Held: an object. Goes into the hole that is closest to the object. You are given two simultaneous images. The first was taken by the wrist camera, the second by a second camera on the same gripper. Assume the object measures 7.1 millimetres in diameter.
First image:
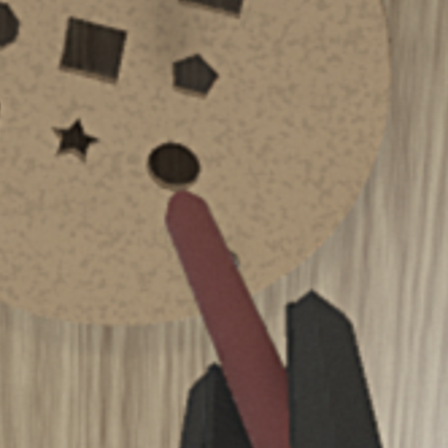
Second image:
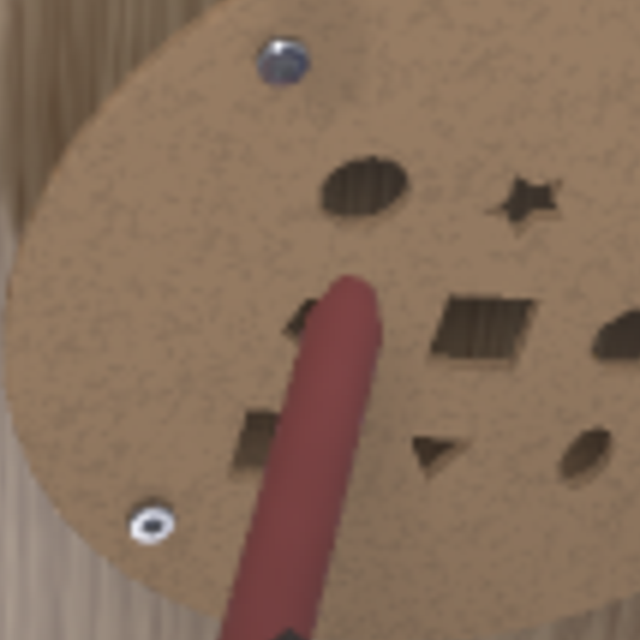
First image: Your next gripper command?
Swing the object's tail end 21° to the left and 12° away from the viewer, pivoting on its tip. Shift the object 3 mm to the left and 2 mm away from the viewer. Then push it straight in.
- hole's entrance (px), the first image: (173, 166)
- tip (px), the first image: (181, 202)
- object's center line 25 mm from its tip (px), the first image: (221, 293)
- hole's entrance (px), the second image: (365, 193)
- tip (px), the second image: (353, 292)
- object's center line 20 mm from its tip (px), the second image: (306, 476)
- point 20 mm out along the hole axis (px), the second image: (414, 348)
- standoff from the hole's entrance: 11 mm
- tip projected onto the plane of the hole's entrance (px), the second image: (329, 207)
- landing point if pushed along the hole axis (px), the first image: (193, 161)
